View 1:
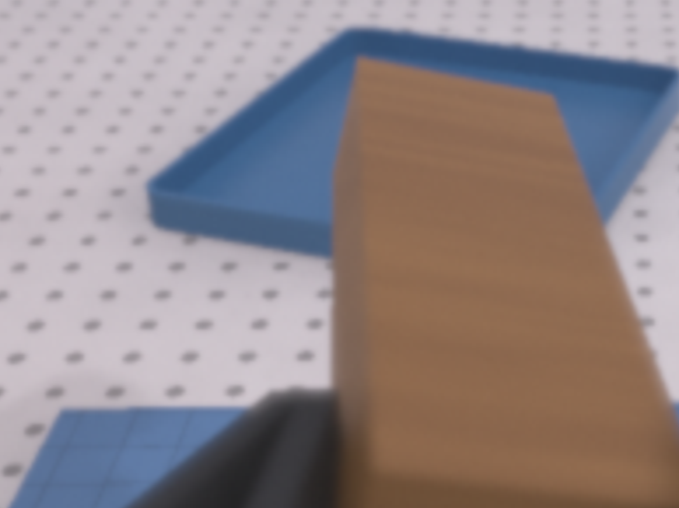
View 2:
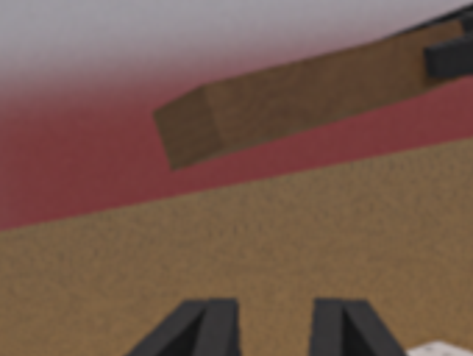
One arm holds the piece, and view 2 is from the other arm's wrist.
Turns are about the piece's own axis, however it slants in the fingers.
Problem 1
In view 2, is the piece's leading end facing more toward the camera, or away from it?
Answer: toward
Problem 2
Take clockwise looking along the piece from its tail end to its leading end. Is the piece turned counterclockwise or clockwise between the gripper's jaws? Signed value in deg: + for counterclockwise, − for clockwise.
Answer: -15.7
